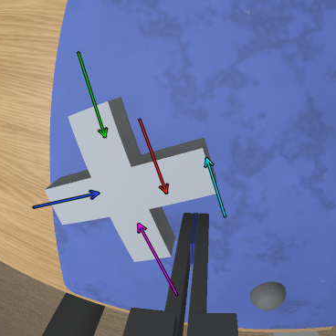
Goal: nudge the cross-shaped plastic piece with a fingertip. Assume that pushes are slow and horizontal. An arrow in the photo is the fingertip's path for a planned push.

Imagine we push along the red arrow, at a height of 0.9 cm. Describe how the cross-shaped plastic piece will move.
It slides, and turns clockwise by about 30° (seen from above).
